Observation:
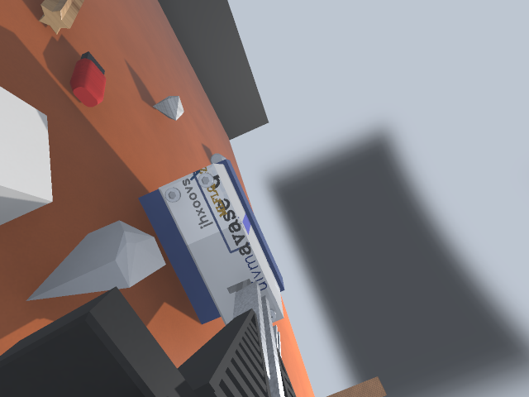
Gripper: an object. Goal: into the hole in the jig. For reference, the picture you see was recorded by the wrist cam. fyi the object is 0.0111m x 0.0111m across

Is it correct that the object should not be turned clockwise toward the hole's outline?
No

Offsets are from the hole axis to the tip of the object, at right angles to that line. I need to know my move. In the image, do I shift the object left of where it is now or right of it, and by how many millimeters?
Left of it, 4.2 mm
